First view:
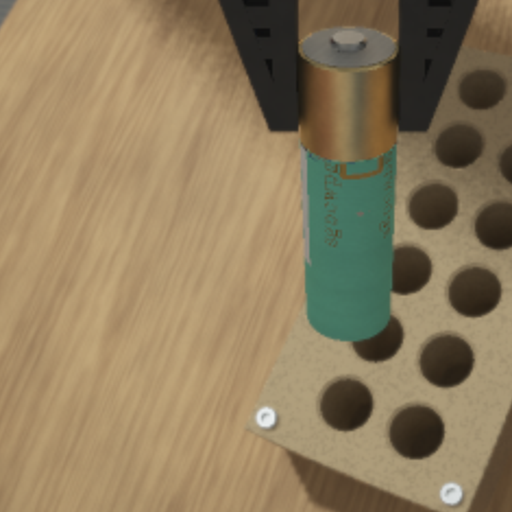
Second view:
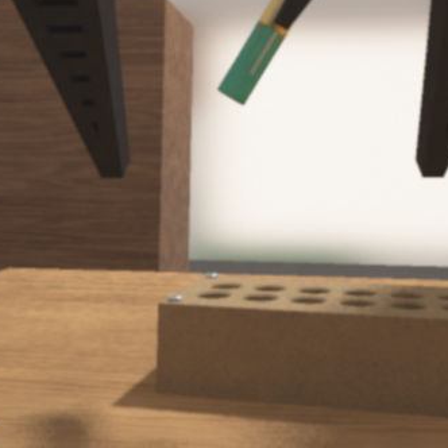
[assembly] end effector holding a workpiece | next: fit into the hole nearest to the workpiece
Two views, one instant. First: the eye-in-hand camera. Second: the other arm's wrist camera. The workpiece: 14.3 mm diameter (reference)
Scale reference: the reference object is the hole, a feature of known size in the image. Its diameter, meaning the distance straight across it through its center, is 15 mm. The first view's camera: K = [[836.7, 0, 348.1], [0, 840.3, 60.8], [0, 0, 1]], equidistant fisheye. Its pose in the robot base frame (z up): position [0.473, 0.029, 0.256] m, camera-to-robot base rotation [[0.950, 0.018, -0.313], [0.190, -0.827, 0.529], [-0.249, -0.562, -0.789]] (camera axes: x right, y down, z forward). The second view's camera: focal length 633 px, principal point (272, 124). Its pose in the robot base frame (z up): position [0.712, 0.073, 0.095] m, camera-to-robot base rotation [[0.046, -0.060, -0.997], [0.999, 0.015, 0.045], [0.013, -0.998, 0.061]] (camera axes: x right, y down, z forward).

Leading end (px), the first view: (348, 313)
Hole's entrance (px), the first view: (416, 431)
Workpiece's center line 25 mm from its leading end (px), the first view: (348, 194)
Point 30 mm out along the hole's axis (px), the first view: (393, 410)
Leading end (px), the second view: (230, 98)
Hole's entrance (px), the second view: (213, 294)
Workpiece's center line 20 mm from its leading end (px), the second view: (253, 59)
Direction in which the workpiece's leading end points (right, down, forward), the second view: [-0.52, 0.85, 0.05]
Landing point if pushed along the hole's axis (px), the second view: (226, 296)
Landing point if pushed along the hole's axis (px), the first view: (430, 410)

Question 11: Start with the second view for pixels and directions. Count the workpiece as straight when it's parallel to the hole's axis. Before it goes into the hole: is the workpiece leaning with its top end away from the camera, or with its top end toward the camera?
toward

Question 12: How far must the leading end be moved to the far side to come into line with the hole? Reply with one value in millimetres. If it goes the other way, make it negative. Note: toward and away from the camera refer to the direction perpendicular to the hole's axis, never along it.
3.1

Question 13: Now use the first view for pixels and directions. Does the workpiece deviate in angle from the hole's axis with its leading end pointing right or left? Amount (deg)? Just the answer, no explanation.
Left, 13 deg

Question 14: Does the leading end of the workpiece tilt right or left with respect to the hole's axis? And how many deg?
Left, 13 deg

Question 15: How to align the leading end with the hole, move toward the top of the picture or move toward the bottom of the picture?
Down

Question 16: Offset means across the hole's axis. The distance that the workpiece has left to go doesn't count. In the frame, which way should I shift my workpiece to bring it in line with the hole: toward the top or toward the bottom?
bottom

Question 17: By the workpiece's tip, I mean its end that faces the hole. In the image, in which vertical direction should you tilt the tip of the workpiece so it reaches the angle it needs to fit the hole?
Up

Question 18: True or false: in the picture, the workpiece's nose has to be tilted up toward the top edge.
True
